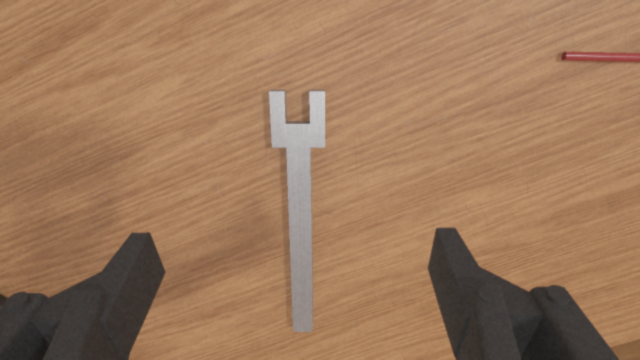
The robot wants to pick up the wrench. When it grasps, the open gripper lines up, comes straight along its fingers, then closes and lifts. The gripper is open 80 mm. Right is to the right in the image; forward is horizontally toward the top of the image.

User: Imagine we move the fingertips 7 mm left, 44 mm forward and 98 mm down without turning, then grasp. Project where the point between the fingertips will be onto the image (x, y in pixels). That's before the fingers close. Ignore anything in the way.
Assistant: [291, 68]

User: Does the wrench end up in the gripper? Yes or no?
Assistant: No
